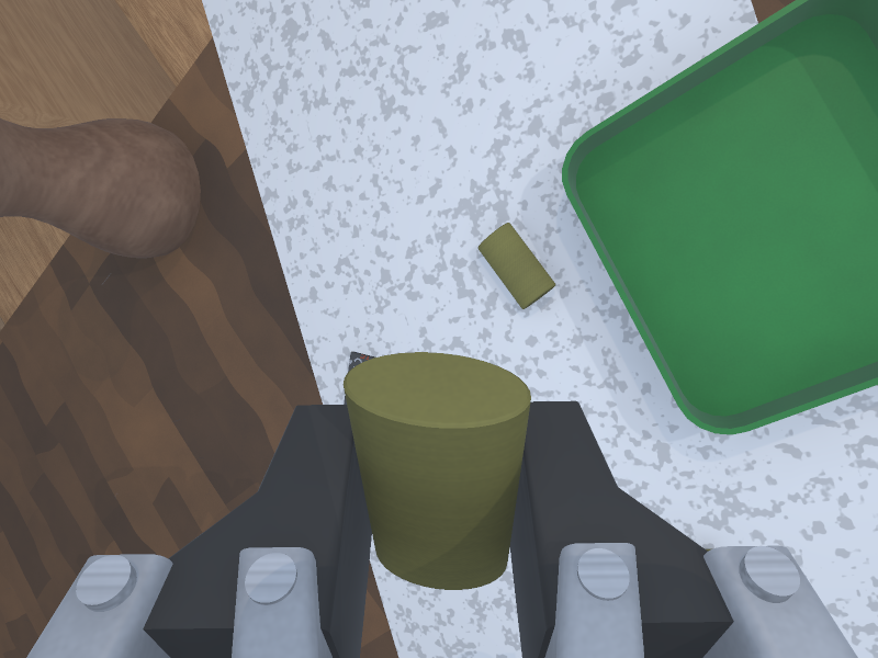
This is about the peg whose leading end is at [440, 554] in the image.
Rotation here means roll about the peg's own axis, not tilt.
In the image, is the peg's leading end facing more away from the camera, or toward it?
Away
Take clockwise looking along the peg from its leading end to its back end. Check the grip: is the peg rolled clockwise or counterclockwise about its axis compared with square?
Counterclockwise
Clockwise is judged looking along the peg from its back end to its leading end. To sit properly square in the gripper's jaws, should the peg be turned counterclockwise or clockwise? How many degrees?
9° counterclockwise
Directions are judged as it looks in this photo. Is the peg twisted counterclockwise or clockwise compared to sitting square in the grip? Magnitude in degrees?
9° clockwise
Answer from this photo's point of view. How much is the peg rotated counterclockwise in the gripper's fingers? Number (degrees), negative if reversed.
-9
